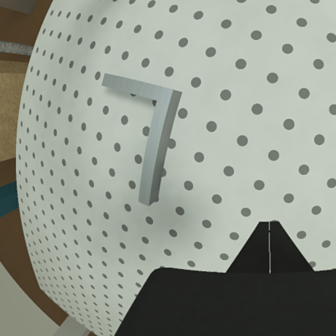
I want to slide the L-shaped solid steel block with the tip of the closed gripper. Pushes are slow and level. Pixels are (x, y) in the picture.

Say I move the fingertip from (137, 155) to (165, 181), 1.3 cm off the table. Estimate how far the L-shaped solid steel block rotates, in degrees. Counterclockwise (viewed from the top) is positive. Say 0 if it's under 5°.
20
